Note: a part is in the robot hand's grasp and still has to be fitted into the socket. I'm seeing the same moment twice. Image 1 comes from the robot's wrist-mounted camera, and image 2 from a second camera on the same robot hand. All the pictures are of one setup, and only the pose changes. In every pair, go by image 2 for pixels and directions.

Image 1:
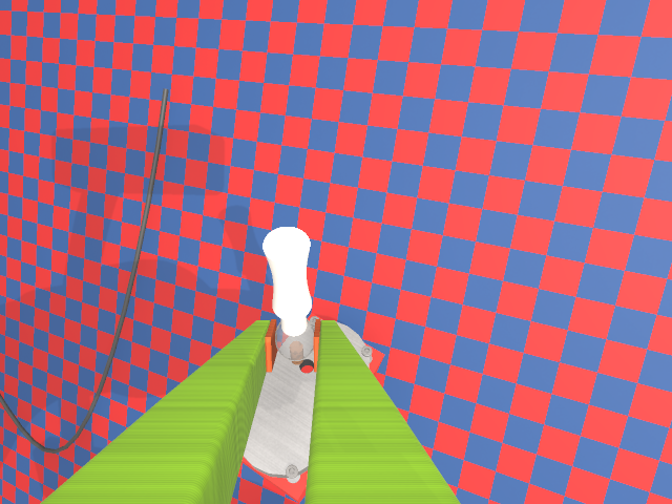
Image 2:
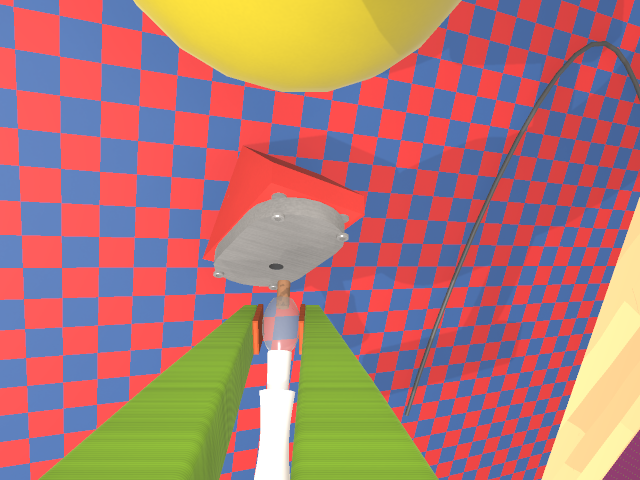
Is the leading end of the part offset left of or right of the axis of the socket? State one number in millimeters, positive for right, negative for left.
3.3
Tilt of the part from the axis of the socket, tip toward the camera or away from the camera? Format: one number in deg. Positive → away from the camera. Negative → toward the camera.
-3
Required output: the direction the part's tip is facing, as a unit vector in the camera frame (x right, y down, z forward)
[0.02, -0.90, 0.43]

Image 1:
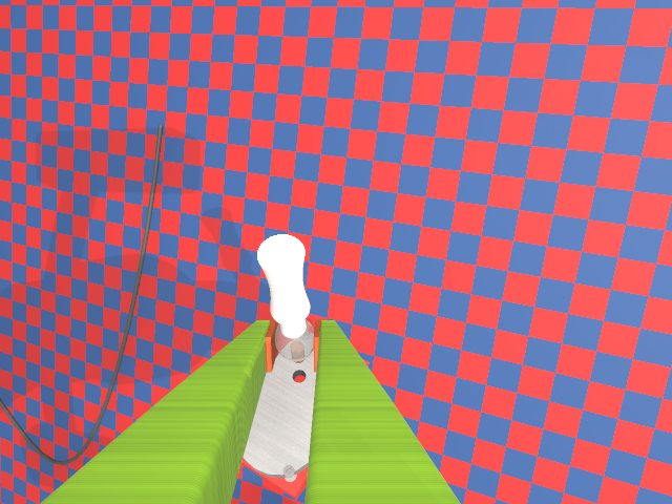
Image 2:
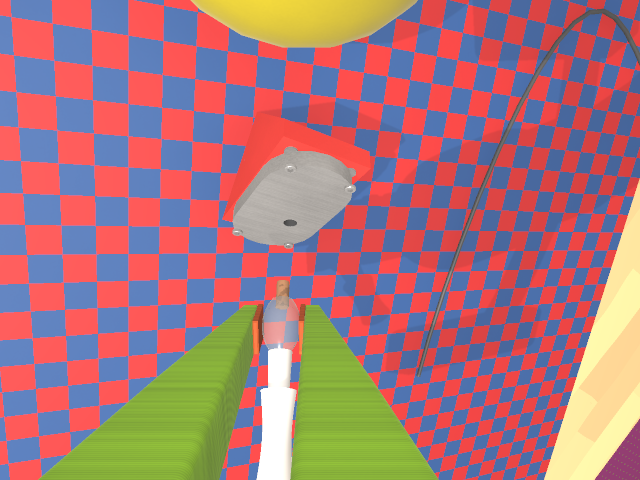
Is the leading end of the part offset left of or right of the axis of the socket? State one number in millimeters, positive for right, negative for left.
-1.9
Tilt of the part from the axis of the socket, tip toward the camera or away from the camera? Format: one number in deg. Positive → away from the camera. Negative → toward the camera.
0
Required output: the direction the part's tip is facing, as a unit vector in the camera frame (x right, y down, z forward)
[0.00, -0.88, 0.48]
